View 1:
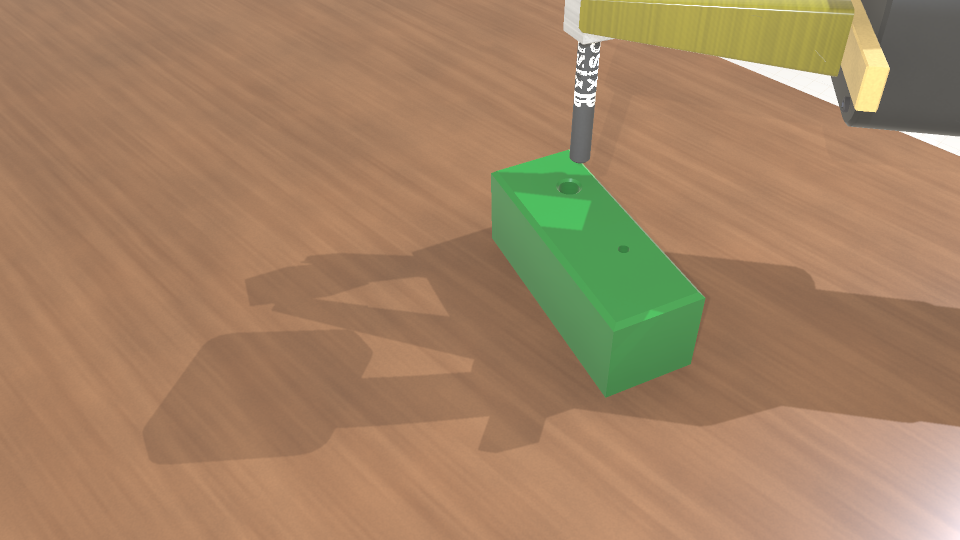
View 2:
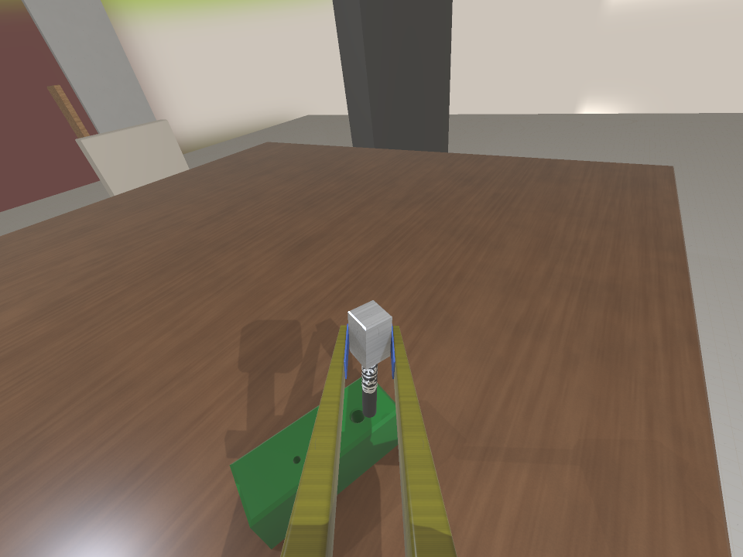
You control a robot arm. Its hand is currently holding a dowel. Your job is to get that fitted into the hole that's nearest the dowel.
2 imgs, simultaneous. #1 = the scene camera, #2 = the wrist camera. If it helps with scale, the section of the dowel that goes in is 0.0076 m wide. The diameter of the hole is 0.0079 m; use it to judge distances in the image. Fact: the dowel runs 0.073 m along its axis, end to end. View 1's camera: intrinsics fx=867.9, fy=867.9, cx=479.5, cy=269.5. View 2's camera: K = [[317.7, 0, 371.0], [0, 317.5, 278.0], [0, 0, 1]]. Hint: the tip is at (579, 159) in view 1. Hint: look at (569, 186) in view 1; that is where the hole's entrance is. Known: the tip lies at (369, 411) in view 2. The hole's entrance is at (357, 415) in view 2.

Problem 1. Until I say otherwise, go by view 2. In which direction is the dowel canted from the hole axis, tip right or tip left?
left
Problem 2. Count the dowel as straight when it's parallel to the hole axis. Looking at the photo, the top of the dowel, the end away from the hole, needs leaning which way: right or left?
left
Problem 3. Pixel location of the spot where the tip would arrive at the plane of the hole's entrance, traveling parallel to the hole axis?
(370, 418)
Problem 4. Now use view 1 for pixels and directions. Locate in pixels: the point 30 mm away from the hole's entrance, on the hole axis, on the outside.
(573, 117)
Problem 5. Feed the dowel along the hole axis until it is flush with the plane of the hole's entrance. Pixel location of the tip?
(578, 174)
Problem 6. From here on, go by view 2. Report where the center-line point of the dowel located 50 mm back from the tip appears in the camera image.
(369, 350)
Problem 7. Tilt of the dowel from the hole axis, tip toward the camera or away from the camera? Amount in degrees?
away, 2°
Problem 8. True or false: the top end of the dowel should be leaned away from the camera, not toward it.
True
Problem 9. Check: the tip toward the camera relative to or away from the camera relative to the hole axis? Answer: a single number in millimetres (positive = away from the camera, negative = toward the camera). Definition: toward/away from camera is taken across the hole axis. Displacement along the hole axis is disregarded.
-4.2
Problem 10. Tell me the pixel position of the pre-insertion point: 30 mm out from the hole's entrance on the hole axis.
(349, 383)
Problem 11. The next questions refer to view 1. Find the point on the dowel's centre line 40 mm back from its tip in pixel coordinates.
(588, 56)
